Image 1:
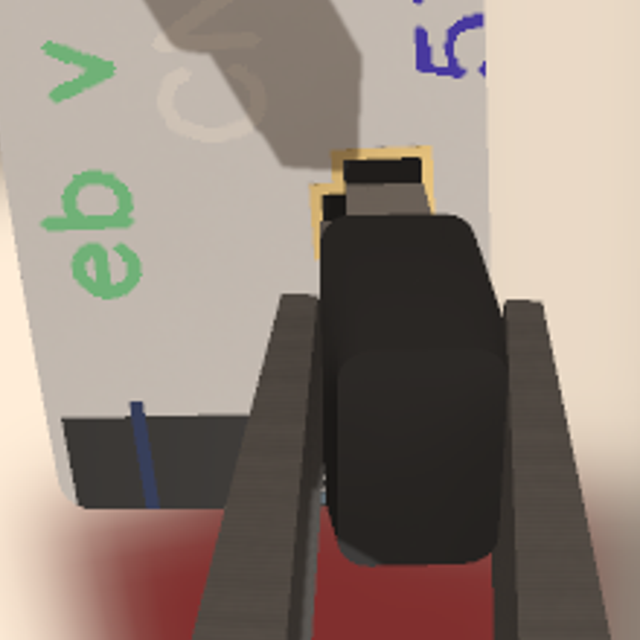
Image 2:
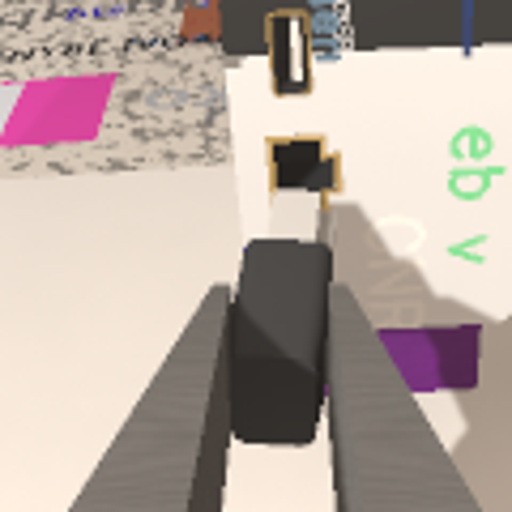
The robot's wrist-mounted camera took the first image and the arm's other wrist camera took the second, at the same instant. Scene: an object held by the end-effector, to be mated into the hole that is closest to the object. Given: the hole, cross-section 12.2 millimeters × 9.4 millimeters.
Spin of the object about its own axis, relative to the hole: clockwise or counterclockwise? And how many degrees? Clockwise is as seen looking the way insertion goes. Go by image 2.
4 deg clockwise
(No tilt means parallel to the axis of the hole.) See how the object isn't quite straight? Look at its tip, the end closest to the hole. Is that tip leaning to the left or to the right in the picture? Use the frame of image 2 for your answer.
Right
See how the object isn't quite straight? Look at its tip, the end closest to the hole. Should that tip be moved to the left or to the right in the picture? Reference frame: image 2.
Left
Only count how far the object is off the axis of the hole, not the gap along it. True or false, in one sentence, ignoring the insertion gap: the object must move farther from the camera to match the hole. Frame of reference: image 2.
False, it must not move farther from the camera.
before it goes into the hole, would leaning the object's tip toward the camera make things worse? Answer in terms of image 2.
yes
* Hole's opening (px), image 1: (385, 219)
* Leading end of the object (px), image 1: (383, 246)
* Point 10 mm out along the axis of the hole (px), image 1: (384, 265)
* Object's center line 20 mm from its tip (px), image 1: (401, 348)
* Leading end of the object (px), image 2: (297, 221)
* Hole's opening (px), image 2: (298, 175)
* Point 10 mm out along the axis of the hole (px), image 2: (297, 210)
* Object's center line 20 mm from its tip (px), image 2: (285, 312)
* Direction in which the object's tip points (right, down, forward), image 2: [0.09, -0.54, 0.84]
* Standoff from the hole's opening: 10 mm
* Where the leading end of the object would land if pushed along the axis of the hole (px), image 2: (298, 185)
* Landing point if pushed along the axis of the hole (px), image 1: (384, 200)
